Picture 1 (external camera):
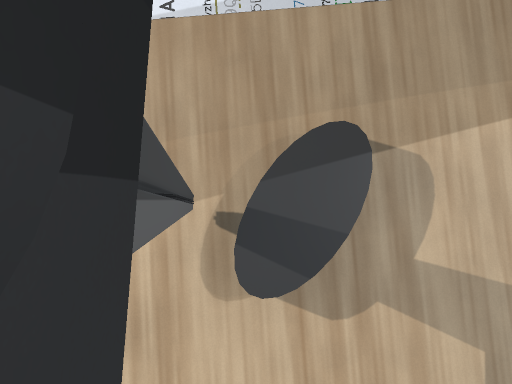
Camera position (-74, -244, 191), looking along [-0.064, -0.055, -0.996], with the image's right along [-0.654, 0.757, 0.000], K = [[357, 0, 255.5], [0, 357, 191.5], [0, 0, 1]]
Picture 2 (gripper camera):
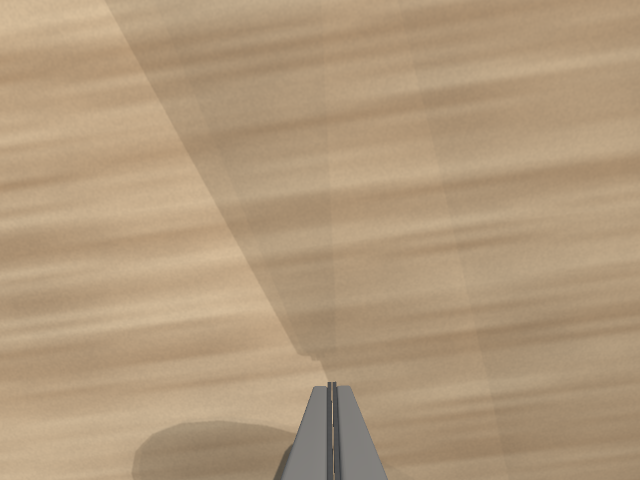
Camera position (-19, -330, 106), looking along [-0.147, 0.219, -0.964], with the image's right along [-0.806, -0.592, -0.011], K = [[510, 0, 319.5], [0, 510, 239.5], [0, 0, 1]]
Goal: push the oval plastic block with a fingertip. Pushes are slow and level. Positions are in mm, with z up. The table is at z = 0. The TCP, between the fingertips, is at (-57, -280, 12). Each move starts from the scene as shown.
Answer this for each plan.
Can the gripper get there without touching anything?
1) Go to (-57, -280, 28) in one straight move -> Yes
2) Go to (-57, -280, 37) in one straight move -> Yes
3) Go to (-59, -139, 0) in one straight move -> No
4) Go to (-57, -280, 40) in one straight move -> Yes
